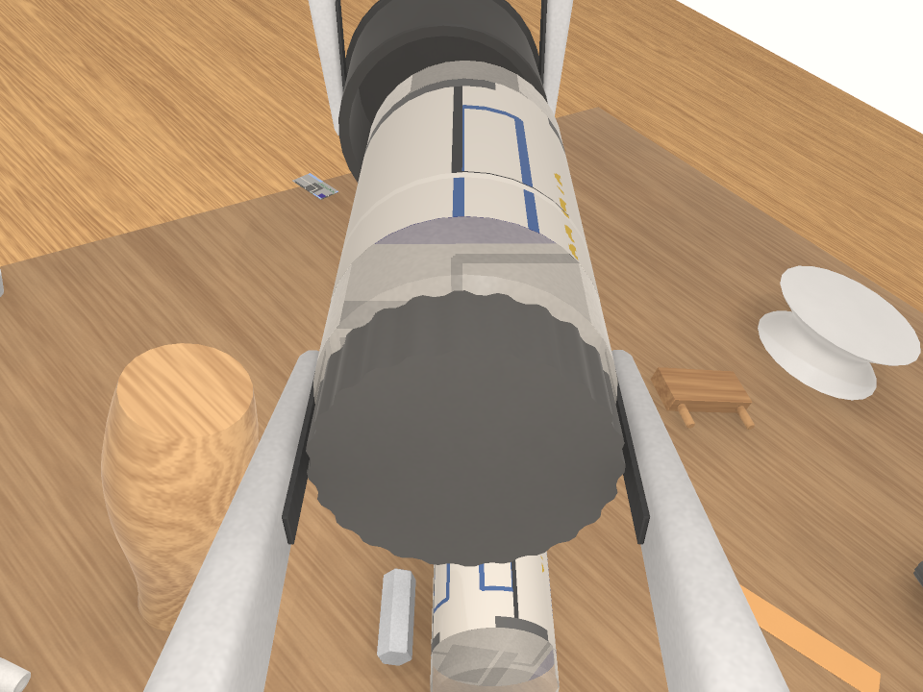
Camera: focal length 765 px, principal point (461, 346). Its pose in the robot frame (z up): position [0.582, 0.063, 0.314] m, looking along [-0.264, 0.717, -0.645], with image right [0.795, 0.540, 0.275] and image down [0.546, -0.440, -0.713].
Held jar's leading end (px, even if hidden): (464, 154)
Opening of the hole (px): (444, 134)
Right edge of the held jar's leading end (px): (552, 150)
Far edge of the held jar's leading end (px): (469, 230)
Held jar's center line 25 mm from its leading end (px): (465, 207)
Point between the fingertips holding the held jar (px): (465, 360)
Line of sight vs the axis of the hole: 23°
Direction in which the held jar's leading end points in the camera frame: [0.00, -0.63, 0.78]
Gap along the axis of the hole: 10.9 mm
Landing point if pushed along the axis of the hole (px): (463, 135)
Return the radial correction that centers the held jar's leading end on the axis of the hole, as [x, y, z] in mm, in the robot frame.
[-3.6, -2.6, -0.8]
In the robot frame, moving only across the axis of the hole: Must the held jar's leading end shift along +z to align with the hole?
No
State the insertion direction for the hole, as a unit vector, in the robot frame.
[-0.57, 0.82, -0.06]
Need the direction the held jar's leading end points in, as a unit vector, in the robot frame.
[-0.55, 0.84, -0.05]
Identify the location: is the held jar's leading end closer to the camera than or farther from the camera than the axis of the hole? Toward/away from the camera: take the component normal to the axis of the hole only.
Farther
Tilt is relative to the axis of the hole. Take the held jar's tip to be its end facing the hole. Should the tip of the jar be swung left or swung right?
It should be swung left.
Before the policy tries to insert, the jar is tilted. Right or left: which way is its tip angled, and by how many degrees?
Right, 2 degrees
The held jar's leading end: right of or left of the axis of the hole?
Right
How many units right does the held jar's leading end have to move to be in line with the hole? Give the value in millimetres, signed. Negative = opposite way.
-4.4
